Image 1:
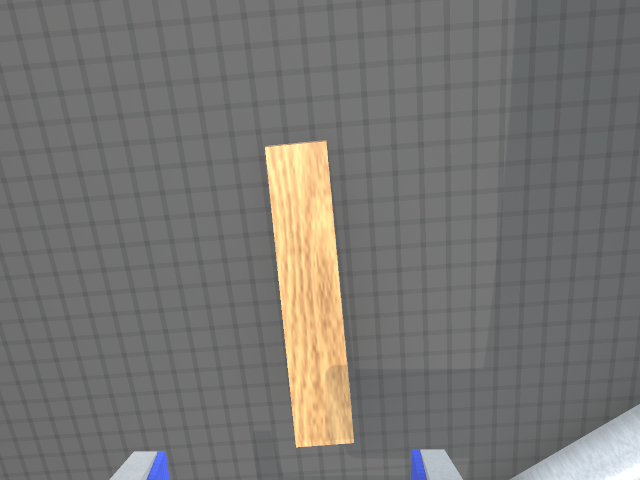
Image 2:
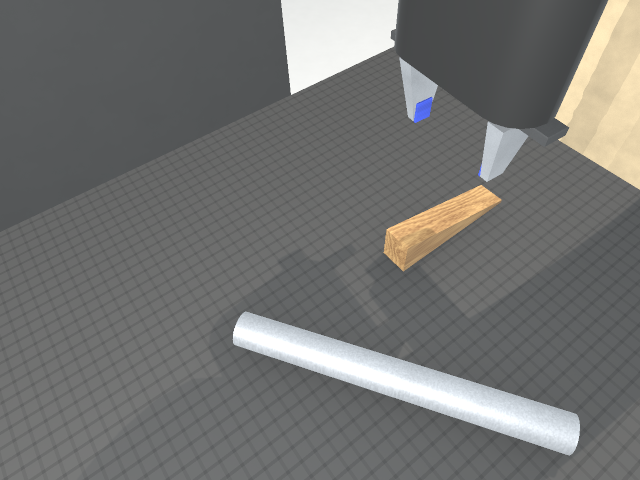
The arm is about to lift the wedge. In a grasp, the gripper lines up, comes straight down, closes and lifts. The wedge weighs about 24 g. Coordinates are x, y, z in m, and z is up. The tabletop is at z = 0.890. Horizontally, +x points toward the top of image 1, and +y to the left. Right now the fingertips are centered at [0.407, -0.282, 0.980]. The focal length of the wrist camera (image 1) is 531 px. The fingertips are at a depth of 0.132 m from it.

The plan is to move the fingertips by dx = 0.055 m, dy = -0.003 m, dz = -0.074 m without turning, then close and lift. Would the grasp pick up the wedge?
No.

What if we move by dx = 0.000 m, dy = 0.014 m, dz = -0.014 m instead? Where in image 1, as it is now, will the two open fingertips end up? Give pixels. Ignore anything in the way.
[132, 431] and [351, 429]

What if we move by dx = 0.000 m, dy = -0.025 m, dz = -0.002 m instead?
[271, 465] and [511, 464]
